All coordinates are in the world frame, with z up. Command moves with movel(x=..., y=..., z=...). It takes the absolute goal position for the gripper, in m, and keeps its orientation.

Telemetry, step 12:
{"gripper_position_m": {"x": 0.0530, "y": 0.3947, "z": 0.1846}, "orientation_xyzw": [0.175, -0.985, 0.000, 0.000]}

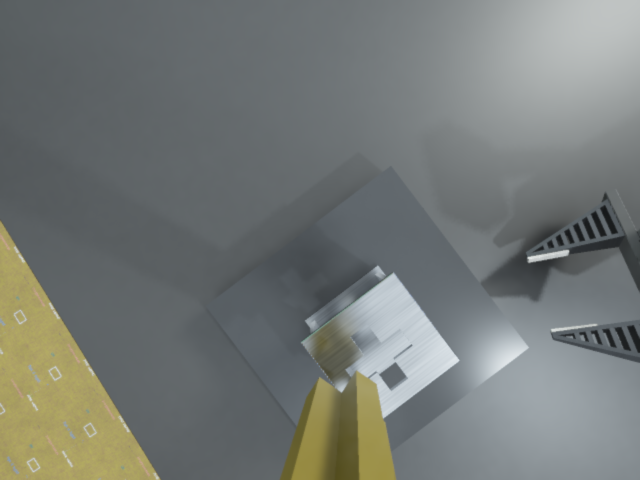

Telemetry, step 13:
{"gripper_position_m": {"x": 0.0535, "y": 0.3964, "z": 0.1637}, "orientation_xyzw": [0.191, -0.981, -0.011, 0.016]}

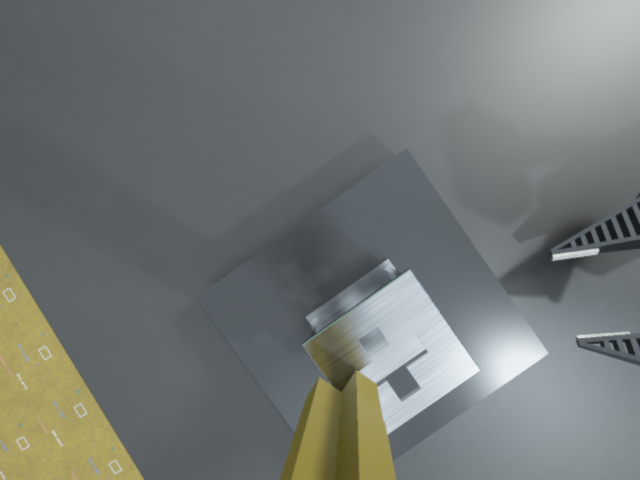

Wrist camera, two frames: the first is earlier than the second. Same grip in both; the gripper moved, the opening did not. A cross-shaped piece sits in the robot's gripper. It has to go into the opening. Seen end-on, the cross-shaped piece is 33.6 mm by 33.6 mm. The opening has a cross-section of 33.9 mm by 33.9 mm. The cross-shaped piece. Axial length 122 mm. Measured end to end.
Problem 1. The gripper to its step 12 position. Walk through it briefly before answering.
Now at {"x": 0.0535, "y": 0.3964, "z": 0.1637}
Move by {"x": -0.0005, "y": -0.0017, "z": 0.0209}
x: 0.0535 - 0.0005 = 0.0530
y: 0.3964 - 0.0017 = 0.3947
z: 0.1637 + 0.0209 = 0.1846
Final answer: movel(x=0.0530, y=0.3947, z=0.1846)
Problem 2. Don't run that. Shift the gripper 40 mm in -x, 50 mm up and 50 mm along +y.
movel(x=0.0135, y=0.4464, z=0.2137)
